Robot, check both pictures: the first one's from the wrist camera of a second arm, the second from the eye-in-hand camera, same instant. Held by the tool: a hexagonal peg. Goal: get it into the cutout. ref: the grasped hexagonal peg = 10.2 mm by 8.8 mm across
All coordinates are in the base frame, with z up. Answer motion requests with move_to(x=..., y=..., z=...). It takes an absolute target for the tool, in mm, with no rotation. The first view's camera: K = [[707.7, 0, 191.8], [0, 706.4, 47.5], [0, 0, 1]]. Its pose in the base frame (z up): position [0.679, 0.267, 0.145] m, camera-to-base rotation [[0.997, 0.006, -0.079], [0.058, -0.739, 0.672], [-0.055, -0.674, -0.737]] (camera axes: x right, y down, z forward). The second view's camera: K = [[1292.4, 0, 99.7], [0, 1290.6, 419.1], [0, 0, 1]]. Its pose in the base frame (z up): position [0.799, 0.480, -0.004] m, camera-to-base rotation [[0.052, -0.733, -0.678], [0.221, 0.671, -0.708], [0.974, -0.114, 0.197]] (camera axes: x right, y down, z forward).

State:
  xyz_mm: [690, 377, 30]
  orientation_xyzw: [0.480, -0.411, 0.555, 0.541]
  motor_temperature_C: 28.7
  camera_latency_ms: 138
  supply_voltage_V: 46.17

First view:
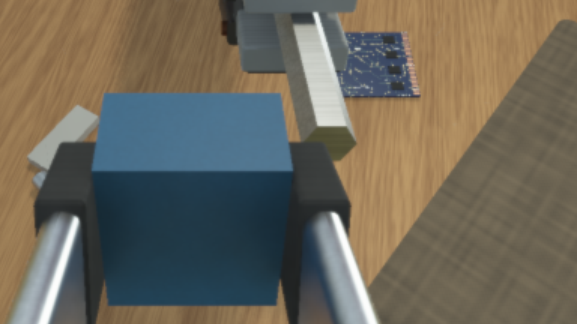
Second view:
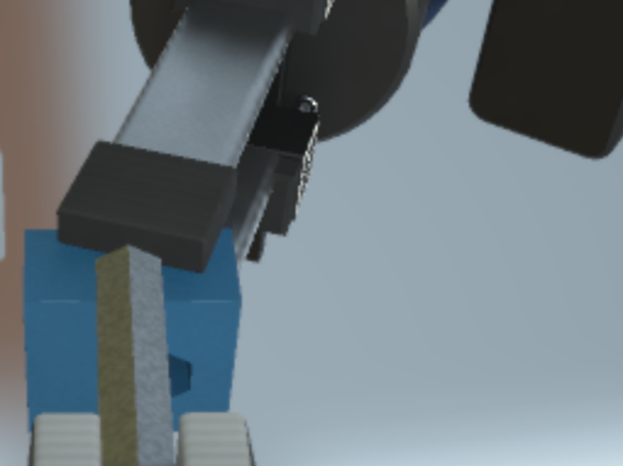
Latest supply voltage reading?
46.17 V
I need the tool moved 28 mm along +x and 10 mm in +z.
move_to(x=718, y=377, z=40)
